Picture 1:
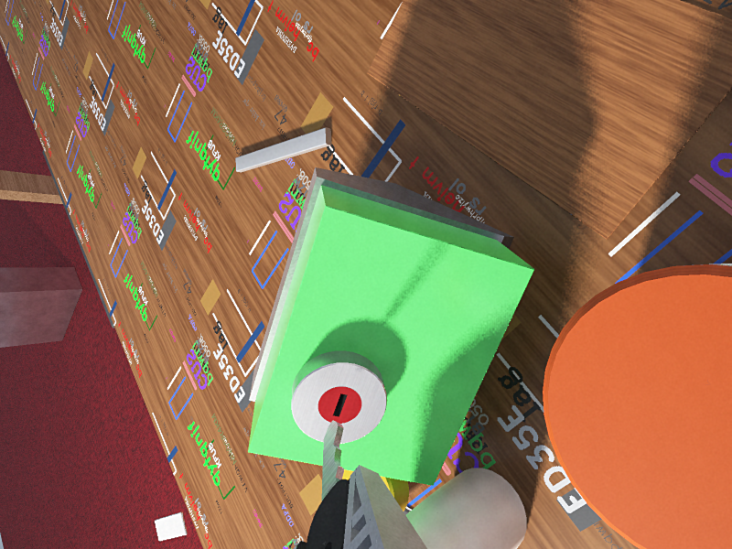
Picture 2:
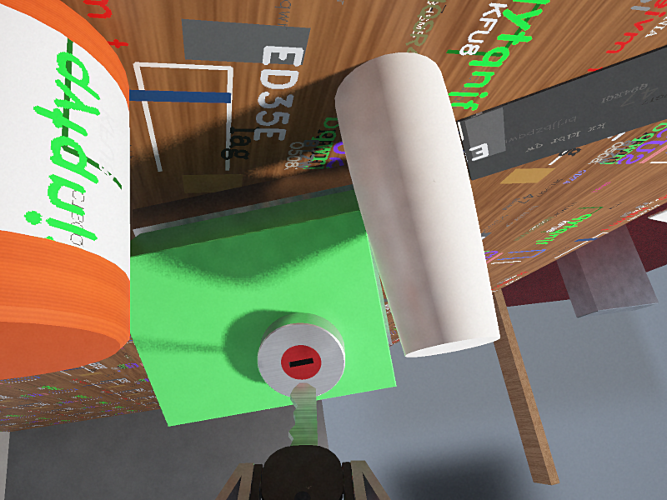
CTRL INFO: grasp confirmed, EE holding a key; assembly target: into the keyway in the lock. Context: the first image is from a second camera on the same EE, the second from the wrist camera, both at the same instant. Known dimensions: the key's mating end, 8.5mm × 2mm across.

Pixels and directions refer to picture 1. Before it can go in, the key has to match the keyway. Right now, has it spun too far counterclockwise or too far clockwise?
clockwise

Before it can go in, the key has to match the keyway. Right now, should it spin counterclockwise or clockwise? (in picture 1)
counterclockwise
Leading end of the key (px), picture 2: (303, 385)
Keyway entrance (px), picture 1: (340, 405)
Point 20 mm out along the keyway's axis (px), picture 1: (345, 446)
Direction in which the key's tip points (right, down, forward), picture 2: [-0.06, -0.37, 0.93]
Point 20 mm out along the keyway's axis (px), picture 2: (297, 398)
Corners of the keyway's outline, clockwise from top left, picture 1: (340, 393), (347, 394), (339, 416), (332, 415)

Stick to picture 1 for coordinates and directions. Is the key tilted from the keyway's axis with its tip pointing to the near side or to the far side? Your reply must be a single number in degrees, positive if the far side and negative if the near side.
-1.1
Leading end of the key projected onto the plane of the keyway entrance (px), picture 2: (304, 368)
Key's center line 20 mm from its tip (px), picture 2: (302, 429)
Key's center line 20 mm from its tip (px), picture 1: (333, 472)
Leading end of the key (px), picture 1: (333, 424)
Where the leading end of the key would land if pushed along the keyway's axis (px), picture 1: (331, 405)

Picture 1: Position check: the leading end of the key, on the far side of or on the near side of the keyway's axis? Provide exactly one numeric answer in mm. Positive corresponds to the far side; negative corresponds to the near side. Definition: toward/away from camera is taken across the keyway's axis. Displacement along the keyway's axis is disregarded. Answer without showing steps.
-0.4

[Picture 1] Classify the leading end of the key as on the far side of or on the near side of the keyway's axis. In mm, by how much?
Near side, 0.4 mm
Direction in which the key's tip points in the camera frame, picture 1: [-0.06, -0.37, 0.93]
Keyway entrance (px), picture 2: (301, 362)

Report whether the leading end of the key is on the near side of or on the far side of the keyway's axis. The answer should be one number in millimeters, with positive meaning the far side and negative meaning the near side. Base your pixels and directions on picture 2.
+2.3

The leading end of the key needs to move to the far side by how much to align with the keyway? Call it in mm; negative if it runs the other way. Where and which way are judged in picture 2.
-2.3
